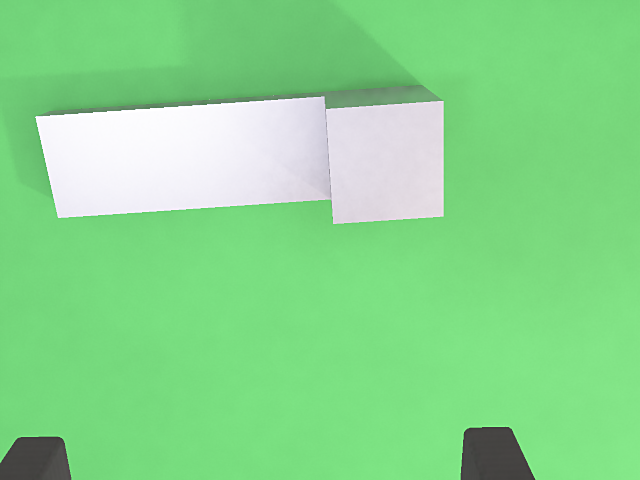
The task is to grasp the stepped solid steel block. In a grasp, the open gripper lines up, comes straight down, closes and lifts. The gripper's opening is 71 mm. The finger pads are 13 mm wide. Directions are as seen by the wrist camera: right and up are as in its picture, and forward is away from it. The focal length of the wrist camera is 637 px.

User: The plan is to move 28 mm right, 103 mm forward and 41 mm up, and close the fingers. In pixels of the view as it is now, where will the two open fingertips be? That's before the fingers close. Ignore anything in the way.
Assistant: [270, 241] and [477, 237]

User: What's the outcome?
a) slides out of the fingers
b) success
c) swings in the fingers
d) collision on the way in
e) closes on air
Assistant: e
